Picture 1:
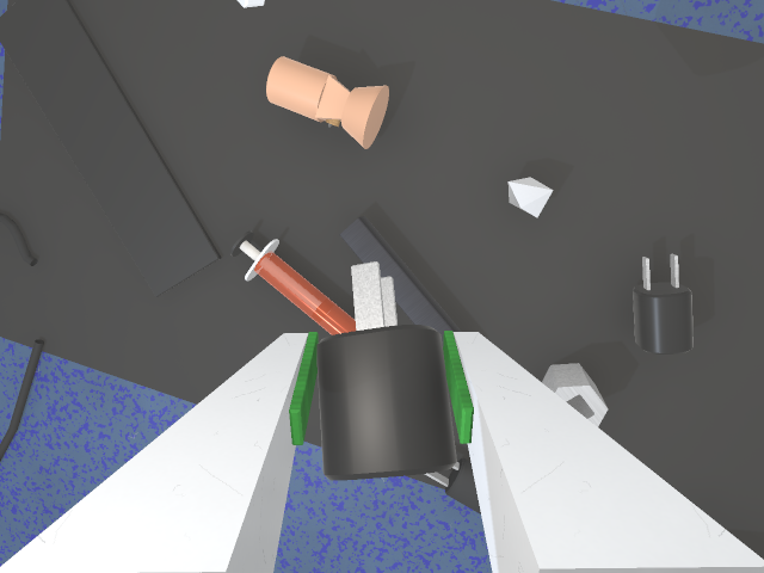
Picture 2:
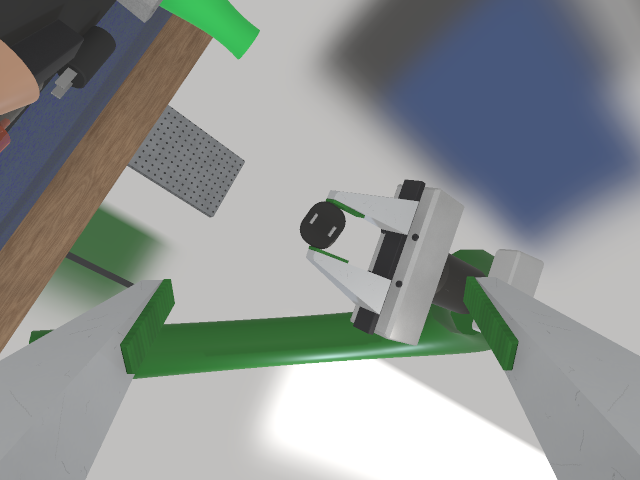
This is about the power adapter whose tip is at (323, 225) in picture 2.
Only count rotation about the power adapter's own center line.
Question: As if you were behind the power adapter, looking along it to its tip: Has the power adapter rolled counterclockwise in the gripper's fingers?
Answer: Yes
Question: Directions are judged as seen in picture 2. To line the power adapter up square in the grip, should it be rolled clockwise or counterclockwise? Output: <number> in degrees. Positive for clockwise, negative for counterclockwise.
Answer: -15.5
